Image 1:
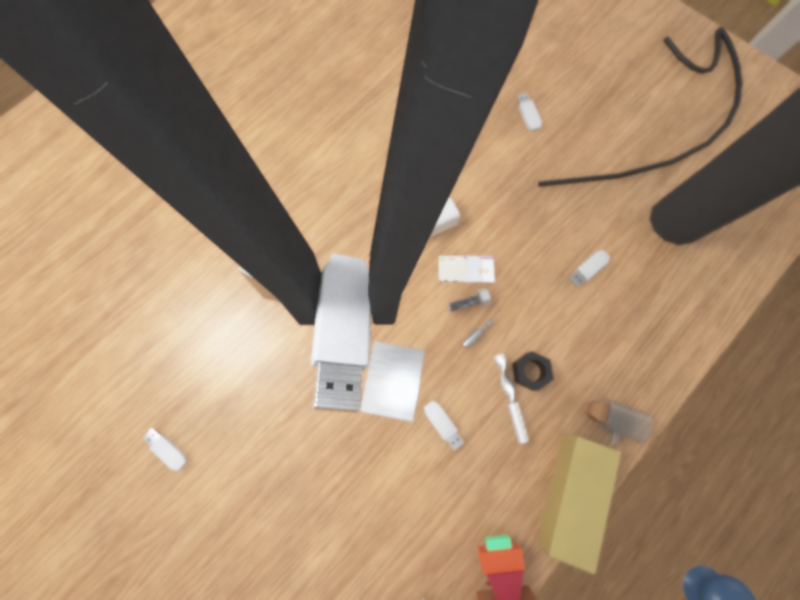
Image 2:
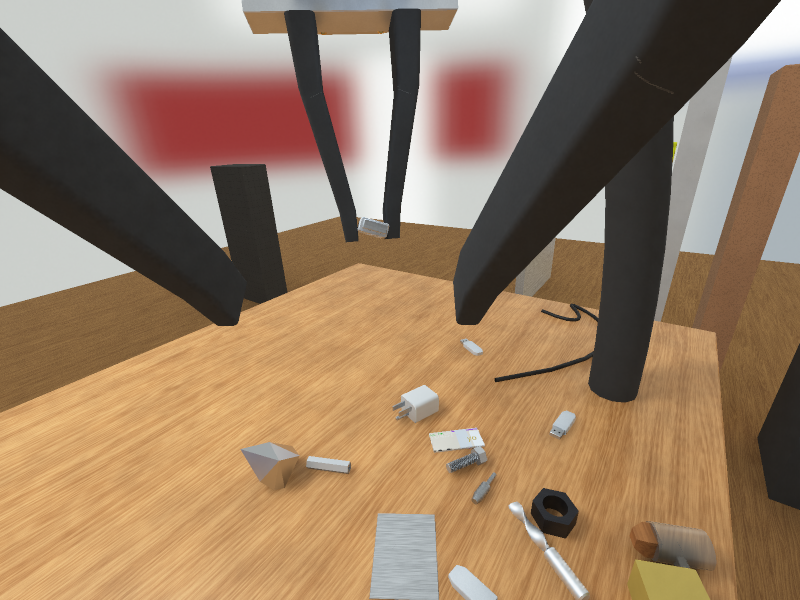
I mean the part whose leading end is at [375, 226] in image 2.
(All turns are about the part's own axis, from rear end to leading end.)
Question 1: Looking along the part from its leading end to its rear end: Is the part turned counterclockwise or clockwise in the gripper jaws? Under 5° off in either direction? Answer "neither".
clockwise

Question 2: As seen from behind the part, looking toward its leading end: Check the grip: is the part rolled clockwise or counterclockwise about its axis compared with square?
counterclockwise

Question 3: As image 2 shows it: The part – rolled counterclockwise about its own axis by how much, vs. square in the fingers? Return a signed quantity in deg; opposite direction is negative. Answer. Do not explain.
-19.8

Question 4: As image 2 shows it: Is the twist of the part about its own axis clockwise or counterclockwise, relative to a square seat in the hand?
clockwise

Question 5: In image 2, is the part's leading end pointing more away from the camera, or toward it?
toward
